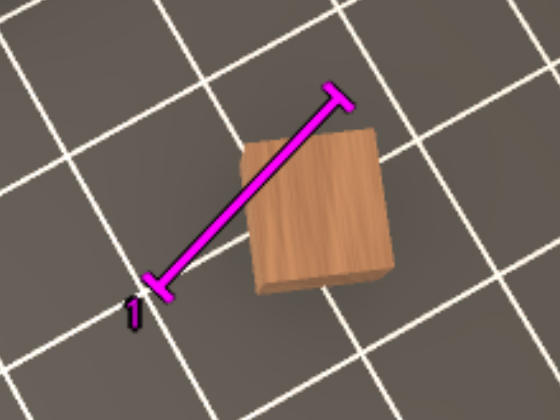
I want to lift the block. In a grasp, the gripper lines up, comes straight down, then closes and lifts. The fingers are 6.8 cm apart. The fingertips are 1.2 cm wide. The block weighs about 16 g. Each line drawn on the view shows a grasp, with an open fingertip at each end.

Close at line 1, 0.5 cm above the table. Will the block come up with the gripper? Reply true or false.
false
